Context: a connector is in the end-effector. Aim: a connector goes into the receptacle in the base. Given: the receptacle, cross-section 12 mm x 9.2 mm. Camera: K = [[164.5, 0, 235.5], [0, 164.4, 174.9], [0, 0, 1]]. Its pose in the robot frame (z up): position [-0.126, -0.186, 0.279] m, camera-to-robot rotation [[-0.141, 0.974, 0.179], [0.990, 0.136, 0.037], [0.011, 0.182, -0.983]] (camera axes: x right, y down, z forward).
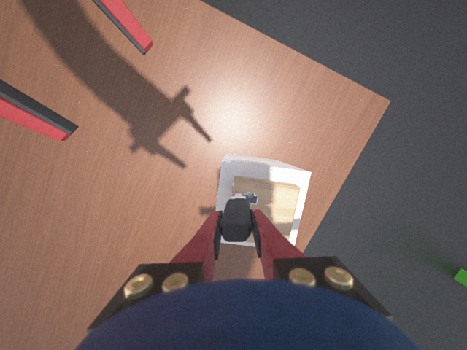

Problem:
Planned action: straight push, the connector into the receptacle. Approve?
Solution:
No. Tilt the connector's back end 3.2 degrees right, pivoting on its leading end. Roll it 10.1 degrees clockwise, as seen from its back end. Shift the connector 0.0096 m right and 0.0037 m to the far side. Then slide it straight in.
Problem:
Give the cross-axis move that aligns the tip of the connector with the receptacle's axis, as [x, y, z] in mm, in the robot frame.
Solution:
[0.4, 10.2, 0.0]
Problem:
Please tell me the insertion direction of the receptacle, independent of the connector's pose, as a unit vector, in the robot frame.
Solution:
[0.00, 0.00, -1.00]
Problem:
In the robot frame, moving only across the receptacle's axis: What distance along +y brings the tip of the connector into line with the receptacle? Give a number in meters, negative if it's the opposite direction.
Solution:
+0.0102
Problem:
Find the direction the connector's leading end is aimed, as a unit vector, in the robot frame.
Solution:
[0.00, 0.06, -1.00]
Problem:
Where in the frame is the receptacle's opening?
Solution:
x=250, y=199
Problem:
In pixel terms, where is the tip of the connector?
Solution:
x=238, y=200
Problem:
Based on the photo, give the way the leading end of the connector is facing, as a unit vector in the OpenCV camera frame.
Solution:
[0.05, -0.17, 0.98]
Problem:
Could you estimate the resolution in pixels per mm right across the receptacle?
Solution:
1.2
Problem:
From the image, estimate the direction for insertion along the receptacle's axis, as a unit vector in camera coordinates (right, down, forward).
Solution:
[-0.01, -0.18, 0.98]
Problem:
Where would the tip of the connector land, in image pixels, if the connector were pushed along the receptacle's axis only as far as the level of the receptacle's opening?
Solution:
x=238, y=197
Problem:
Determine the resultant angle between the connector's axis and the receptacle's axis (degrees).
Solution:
3.5
